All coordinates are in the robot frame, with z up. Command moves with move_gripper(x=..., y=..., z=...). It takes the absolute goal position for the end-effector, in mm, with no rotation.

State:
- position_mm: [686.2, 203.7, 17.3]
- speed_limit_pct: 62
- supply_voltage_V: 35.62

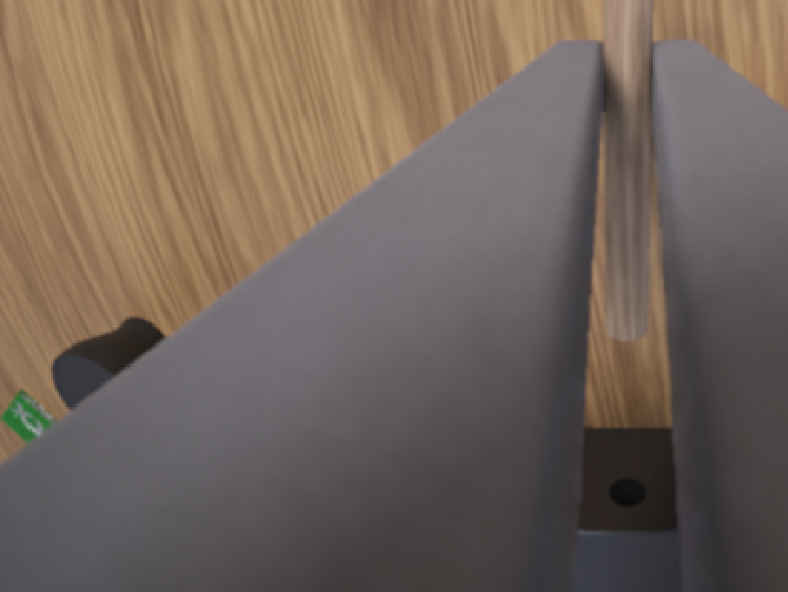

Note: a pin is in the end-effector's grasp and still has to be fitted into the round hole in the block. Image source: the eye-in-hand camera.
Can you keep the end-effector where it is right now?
move_gripper(x=686.2, y=203.7, z=17.3)
